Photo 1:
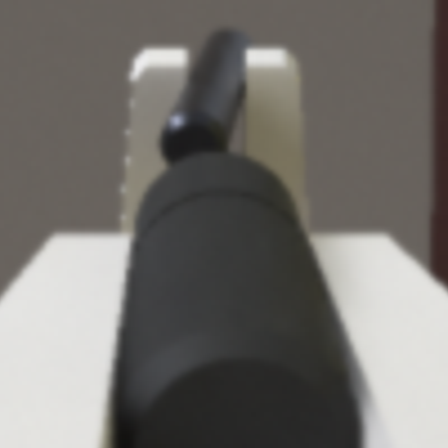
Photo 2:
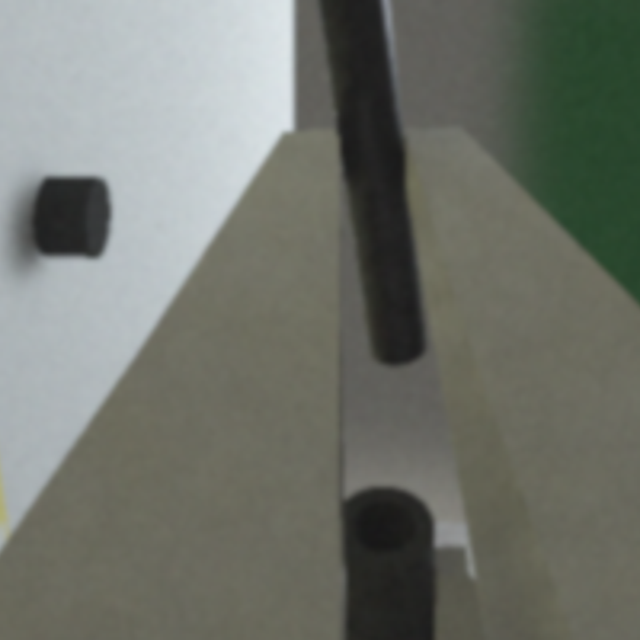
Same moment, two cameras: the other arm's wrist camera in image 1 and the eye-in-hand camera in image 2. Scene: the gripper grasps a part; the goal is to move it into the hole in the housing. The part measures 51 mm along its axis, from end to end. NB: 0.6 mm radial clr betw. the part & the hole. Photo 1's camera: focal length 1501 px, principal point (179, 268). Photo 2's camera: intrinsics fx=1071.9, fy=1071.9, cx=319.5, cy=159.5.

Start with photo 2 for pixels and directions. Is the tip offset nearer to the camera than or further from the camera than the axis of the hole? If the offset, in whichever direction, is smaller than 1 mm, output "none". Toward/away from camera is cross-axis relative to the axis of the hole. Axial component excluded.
Further
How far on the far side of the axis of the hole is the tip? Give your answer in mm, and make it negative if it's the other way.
+1
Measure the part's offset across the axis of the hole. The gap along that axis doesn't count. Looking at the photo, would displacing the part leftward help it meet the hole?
Yes
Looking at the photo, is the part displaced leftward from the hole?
No
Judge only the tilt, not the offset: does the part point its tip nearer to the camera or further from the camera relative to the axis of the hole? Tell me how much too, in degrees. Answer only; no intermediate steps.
Nearer, 2.9°
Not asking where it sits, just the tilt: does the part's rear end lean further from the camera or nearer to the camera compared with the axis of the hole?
Further
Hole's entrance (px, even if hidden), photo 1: (217, 232)
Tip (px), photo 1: (192, 146)
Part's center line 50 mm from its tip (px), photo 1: (228, 54)
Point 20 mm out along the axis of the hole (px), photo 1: (212, 181)
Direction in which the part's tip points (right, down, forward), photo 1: [-0.11, 0.33, -0.94]
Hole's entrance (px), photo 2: (383, 526)
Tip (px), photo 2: (398, 352)
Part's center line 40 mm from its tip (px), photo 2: (360, 56)
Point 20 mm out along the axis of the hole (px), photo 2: (384, 423)
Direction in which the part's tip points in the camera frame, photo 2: [0.14, 0.87, 0.48]
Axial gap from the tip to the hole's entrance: 31 mm
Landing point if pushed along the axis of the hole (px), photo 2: (396, 518)
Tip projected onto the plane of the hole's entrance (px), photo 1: (196, 218)
